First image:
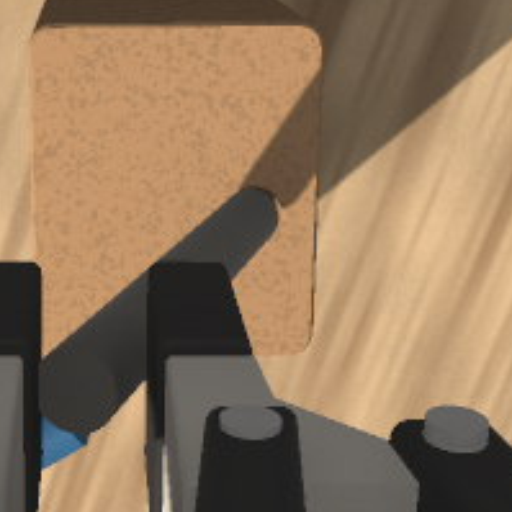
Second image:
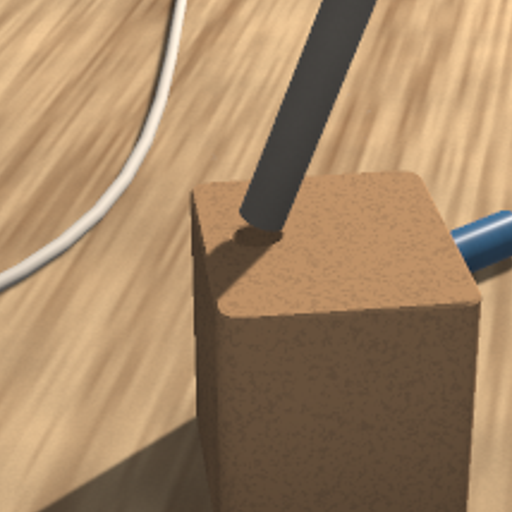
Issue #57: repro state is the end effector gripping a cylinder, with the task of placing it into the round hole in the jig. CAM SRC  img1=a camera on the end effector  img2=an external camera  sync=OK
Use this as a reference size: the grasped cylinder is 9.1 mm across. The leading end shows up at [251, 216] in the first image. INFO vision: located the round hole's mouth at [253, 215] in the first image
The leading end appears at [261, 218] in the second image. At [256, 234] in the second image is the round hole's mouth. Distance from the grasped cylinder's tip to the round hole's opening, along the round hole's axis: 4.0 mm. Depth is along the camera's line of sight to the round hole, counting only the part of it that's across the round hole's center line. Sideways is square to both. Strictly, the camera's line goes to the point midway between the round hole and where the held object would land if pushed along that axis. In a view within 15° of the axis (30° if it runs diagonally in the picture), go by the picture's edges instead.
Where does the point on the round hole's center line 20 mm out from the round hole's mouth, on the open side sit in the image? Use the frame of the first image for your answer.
[270, 253]
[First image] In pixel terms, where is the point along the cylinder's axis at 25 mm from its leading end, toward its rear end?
[213, 253]
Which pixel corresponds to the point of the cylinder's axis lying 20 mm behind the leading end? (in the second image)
[297, 128]
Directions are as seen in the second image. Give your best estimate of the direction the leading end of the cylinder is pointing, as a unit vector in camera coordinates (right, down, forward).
[-0.31, 0.81, 0.49]
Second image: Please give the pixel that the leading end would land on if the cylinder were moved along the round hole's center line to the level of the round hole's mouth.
[261, 236]
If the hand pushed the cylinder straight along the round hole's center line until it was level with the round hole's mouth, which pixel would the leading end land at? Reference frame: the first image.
[248, 209]
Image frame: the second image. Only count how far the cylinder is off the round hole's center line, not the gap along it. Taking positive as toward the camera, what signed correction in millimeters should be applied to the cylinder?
-0.9 mm
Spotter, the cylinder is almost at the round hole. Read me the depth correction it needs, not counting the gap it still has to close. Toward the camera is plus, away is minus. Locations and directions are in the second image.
-0.9 mm
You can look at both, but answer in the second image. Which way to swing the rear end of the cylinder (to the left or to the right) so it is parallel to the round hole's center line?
Left
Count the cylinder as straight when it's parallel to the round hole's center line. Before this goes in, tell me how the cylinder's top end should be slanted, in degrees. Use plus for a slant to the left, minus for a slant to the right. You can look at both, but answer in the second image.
+20°
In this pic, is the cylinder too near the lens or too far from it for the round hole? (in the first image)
Too near
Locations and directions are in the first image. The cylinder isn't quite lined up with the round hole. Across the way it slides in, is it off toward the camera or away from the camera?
toward
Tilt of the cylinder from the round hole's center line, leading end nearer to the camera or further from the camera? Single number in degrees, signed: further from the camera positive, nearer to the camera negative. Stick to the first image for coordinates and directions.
12
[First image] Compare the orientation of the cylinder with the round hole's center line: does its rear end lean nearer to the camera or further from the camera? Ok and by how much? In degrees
Nearer, 12°
